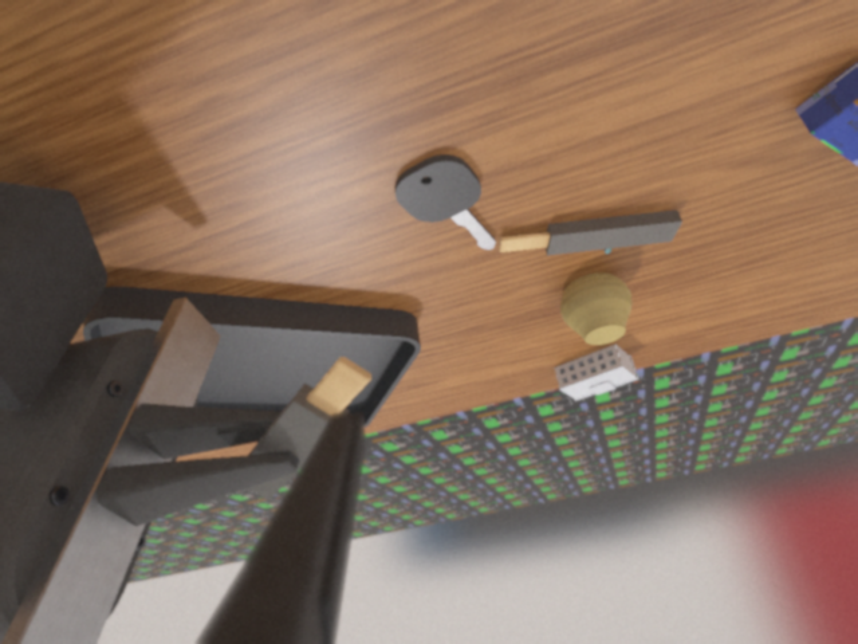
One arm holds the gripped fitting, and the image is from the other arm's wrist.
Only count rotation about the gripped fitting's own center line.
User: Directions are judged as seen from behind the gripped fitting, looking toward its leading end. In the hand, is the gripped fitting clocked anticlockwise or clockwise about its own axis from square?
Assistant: anticlockwise
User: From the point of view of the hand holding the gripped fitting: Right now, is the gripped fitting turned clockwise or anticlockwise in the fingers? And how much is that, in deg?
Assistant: 13° anticlockwise
